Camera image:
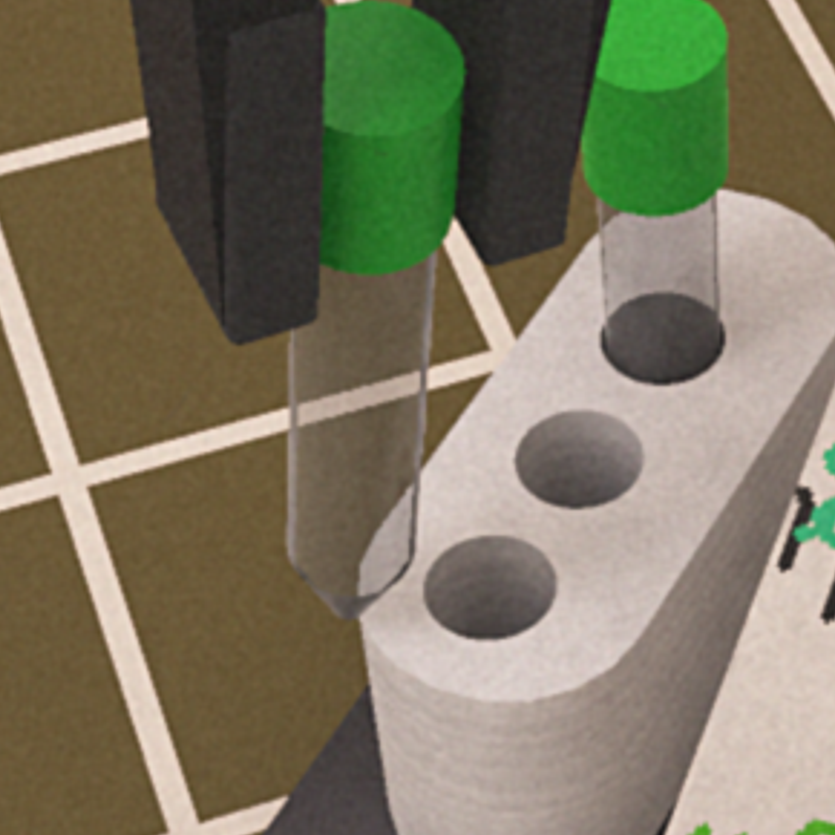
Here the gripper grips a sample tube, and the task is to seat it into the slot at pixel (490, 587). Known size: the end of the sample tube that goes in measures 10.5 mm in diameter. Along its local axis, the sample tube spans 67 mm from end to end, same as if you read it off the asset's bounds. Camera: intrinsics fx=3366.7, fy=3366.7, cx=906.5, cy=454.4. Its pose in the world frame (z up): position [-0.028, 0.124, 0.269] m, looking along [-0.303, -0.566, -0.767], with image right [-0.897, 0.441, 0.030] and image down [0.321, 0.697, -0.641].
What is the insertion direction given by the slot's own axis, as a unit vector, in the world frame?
[0.00, 0.00, -1.00]

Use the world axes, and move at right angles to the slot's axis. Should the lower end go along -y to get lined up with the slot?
No

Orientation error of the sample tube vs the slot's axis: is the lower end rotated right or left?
Left

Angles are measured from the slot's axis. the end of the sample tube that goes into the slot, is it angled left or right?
left

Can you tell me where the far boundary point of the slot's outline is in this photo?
(482, 535)

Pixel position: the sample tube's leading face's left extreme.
(333, 608)

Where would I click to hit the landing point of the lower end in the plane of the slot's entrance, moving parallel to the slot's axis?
(352, 628)

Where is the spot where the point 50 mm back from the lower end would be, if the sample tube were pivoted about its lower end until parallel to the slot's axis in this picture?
(282, 191)

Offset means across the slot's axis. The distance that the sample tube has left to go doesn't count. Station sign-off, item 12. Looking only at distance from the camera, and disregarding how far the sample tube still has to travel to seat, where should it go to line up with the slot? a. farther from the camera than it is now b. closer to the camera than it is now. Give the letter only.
a

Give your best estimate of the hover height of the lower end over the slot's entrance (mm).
3 mm

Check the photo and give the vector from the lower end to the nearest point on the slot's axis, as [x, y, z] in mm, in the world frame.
[-12.2, 0.8, 0.0]

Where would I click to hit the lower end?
(349, 606)

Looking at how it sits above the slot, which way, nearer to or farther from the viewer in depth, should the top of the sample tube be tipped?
Away from the viewer

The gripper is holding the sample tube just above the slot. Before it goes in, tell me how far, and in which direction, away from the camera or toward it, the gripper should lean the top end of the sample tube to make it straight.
5 degrees, away from the camera
